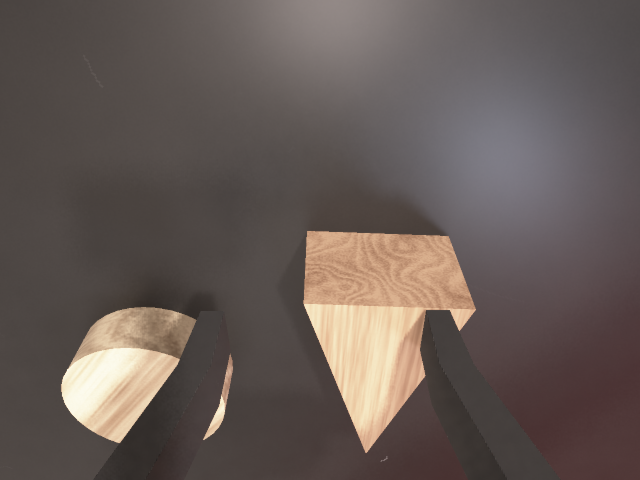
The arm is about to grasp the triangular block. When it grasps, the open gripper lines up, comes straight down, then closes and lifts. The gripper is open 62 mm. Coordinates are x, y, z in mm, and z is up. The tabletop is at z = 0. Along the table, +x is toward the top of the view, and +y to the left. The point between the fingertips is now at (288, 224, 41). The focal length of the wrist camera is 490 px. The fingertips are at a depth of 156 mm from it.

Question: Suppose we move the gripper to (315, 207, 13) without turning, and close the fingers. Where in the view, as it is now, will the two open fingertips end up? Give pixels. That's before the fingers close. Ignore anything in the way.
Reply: (284, 213) and (469, 212)

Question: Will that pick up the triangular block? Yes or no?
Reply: No
